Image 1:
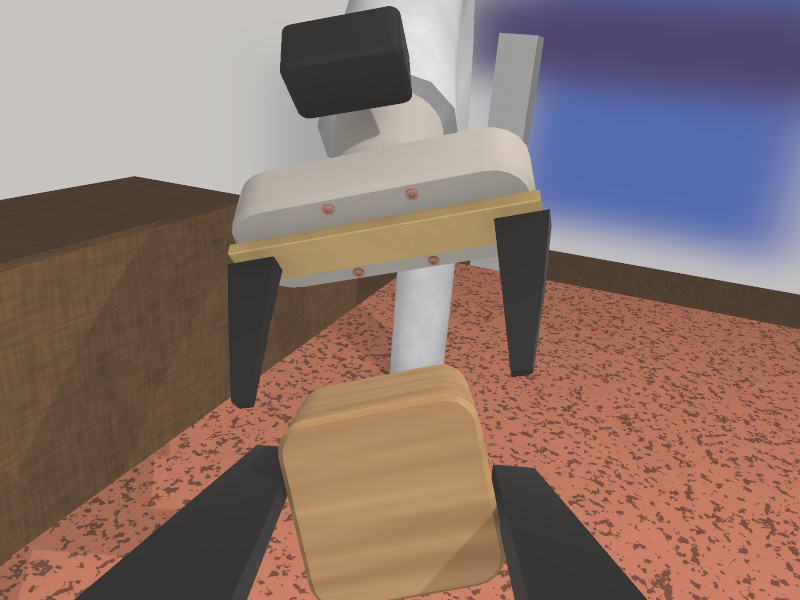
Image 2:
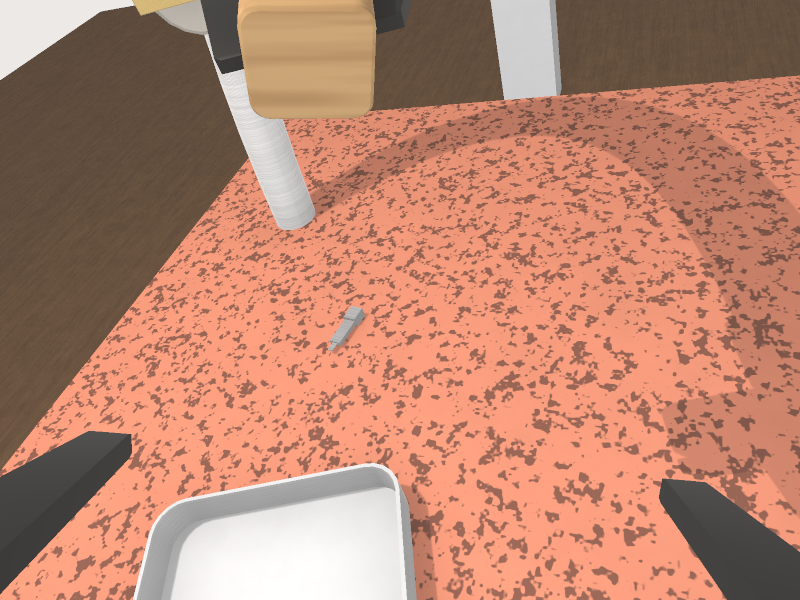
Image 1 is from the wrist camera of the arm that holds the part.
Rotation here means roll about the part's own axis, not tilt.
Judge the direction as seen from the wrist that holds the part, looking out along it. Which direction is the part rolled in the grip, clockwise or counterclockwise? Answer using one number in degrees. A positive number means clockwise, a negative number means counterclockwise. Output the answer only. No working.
-16
